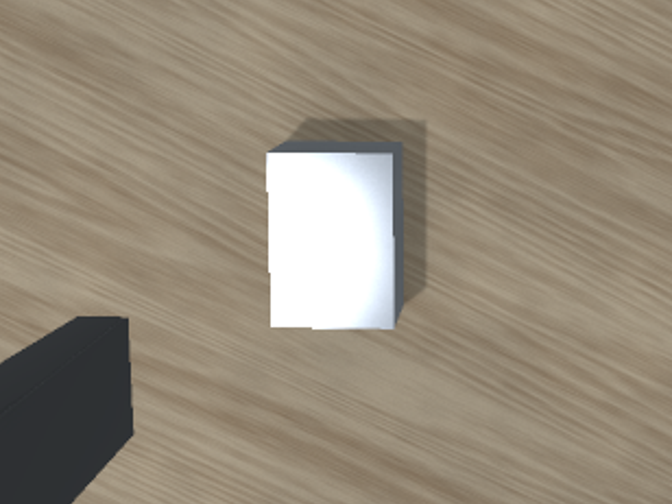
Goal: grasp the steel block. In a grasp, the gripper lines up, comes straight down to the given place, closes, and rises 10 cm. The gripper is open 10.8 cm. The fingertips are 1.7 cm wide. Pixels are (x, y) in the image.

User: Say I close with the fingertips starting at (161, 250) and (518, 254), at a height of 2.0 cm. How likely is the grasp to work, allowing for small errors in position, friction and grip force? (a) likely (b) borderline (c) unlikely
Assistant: b
